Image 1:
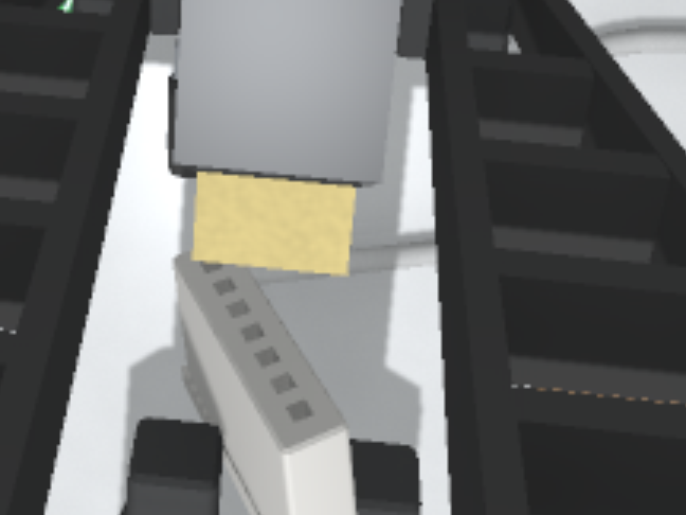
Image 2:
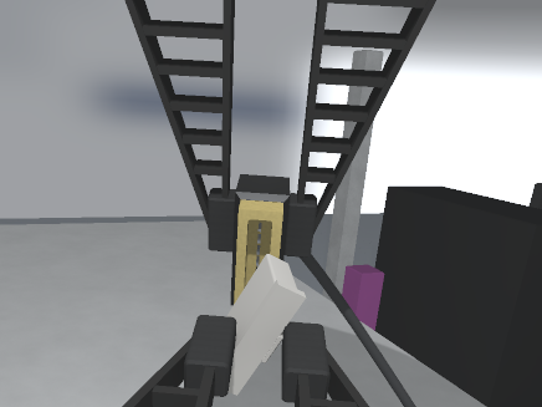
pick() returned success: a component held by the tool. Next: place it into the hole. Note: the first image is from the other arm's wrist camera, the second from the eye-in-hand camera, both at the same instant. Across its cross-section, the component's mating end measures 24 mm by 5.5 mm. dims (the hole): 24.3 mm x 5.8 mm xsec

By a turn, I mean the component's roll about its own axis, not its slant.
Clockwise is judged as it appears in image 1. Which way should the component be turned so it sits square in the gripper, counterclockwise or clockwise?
Clockwise
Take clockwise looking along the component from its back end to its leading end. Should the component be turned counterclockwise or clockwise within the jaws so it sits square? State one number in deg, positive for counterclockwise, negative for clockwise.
27
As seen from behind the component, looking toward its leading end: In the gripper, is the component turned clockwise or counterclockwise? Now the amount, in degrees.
27° clockwise
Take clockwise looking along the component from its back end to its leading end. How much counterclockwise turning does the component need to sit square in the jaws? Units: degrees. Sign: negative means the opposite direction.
27
